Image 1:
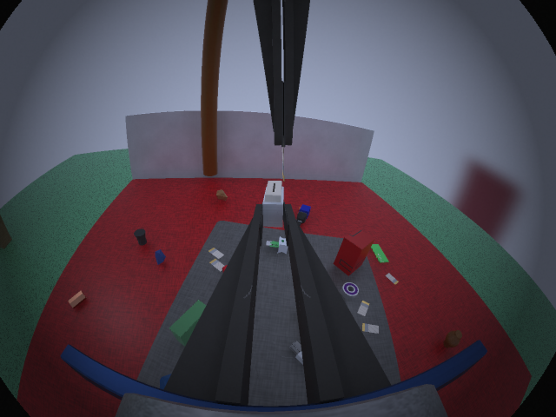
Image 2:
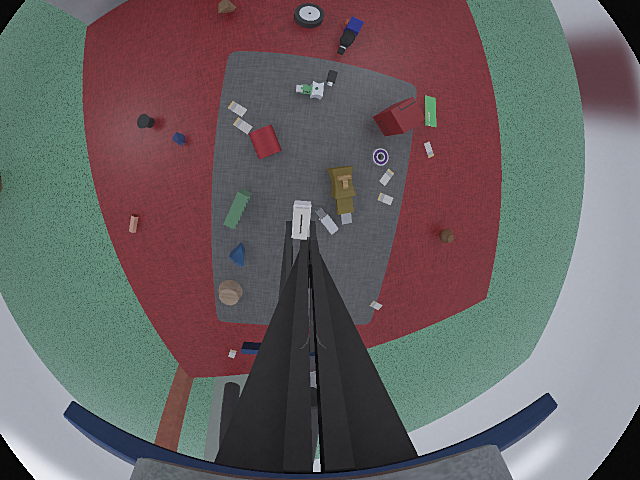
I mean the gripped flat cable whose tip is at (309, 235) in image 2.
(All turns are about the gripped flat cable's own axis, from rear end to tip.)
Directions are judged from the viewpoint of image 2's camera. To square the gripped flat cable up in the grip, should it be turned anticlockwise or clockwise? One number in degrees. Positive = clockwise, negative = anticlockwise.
0
